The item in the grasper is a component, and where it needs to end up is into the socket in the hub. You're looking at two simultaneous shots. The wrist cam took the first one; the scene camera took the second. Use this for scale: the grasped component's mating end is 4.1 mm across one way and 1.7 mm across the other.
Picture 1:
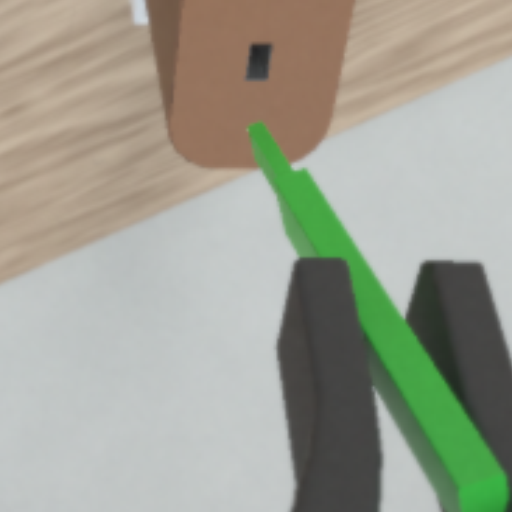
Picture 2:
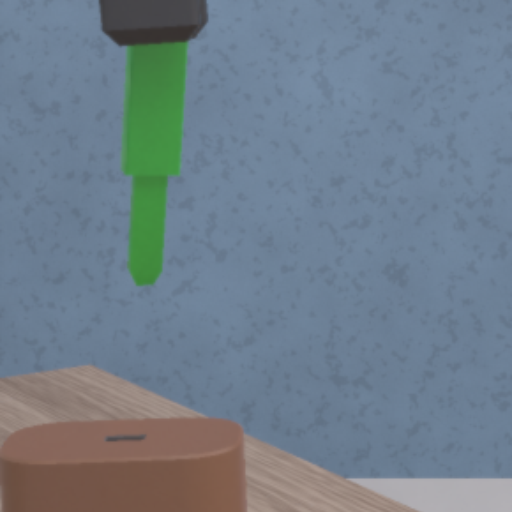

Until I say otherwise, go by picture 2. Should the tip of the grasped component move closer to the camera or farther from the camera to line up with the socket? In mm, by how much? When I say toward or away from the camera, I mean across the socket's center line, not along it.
3.4 mm closer

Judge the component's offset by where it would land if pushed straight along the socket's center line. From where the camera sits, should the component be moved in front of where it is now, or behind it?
in front

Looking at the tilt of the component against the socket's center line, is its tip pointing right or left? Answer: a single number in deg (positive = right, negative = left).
-6

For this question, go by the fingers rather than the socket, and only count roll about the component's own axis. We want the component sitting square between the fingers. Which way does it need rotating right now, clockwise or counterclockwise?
It needs rotating clockwise, by 19°.

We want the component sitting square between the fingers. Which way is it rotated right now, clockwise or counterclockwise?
Right now it's rotated counterclockwise, by 19°.

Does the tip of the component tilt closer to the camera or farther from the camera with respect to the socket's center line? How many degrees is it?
8 degrees farther

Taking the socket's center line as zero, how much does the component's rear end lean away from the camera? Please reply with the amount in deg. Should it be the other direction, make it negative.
-8

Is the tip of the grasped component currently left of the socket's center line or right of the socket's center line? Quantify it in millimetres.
3.3 mm right

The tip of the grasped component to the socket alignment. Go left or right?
Left

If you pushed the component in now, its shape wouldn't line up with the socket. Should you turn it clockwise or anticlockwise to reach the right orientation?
Turn it clockwise.

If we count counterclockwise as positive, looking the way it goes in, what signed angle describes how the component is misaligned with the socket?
18°

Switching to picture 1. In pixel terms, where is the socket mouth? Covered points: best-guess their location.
(258, 62)

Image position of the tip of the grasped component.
(253, 132)

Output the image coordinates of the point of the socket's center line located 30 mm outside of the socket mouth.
(301, 217)

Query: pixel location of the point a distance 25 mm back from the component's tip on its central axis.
(329, 256)

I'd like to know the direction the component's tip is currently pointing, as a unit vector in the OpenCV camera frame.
[-0.14, -0.60, 0.79]

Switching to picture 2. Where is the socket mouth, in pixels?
(125, 437)

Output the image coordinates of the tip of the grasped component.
(143, 284)

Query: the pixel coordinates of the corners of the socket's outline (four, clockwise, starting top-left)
(107, 436), (144, 435), (143, 439), (105, 440)

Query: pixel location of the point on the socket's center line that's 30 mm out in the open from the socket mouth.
(112, 204)

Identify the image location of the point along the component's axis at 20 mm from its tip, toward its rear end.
(152, 132)

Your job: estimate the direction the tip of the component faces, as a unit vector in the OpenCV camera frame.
[-0.11, 0.95, 0.30]

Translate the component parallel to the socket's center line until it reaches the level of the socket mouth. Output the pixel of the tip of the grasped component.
(151, 429)

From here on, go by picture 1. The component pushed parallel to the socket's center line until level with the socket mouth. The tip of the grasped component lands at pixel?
(230, 40)

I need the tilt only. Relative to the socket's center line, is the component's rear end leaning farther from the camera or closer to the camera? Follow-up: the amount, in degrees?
4 degrees closer

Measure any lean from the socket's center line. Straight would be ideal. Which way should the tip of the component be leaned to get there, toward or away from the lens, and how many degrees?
Toward the lens, 4°

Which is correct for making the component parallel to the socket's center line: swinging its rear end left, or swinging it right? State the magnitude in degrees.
9 degrees left

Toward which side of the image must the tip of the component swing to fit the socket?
Right
